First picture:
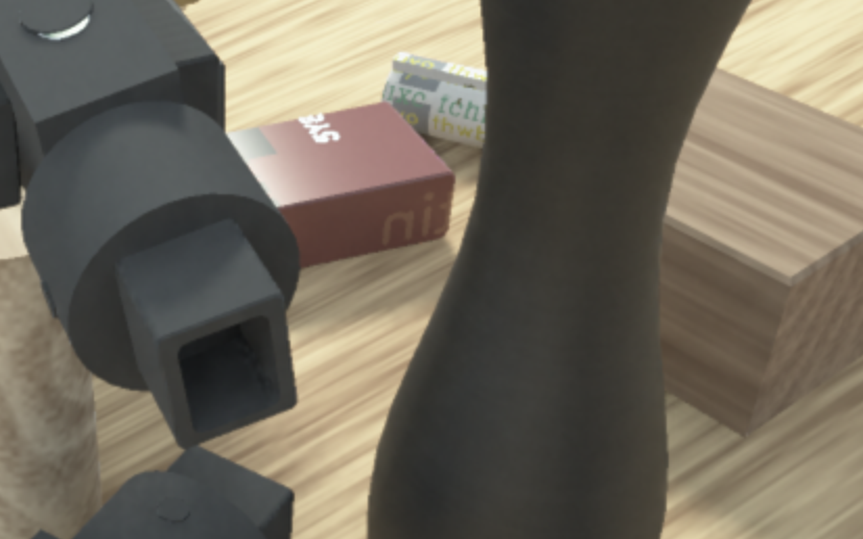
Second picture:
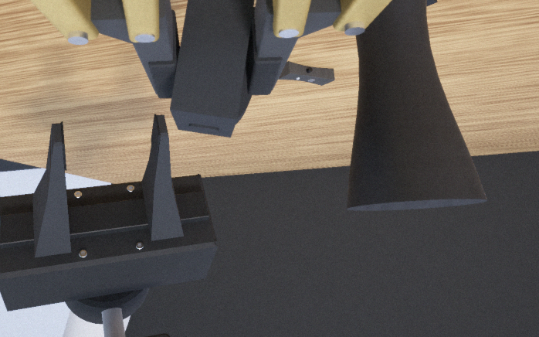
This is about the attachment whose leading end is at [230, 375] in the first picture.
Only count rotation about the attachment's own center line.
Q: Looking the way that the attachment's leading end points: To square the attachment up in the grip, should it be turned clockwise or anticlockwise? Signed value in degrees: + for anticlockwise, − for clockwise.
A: 11
